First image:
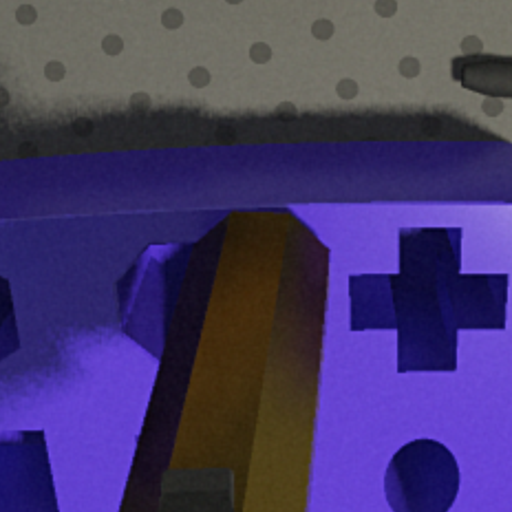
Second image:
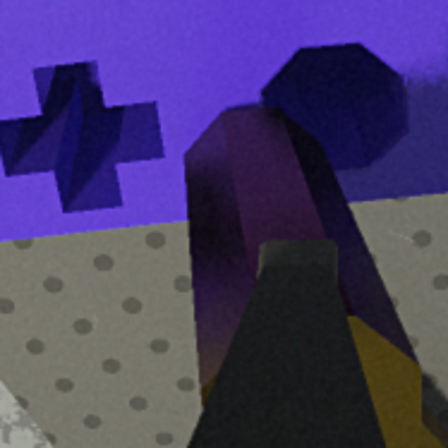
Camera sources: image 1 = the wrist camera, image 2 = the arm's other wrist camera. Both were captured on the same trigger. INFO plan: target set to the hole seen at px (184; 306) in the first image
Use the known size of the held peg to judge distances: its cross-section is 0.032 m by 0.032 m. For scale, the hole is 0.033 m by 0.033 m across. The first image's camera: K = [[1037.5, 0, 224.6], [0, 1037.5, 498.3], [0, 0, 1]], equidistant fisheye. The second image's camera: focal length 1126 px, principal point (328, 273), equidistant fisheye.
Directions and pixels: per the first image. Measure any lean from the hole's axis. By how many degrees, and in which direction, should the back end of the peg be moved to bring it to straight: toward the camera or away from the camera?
10.7°, toward the camera
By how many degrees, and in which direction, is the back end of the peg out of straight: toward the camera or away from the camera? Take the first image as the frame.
10.7°, away from the camera
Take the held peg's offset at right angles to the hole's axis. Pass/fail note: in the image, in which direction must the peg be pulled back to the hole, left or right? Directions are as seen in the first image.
Left
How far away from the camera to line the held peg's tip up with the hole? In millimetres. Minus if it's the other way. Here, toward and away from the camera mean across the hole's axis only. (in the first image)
16.1
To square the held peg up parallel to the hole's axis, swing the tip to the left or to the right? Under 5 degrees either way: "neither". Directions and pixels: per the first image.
neither
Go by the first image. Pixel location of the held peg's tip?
(262, 270)
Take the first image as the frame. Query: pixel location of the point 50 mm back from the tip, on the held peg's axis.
(237, 406)
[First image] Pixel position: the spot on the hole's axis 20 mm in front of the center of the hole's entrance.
(174, 342)
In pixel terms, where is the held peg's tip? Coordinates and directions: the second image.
(254, 175)
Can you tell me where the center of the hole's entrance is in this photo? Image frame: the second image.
(334, 111)
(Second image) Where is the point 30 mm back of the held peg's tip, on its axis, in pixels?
(265, 221)
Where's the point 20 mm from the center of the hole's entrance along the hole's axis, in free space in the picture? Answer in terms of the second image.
(343, 151)
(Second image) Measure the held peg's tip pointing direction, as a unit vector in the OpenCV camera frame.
[-0.14, -0.40, 0.90]
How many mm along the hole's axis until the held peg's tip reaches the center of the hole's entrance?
5.8 mm
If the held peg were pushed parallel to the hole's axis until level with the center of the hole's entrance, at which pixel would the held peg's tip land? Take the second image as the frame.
(253, 163)
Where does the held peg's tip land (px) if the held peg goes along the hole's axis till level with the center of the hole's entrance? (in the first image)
(263, 261)
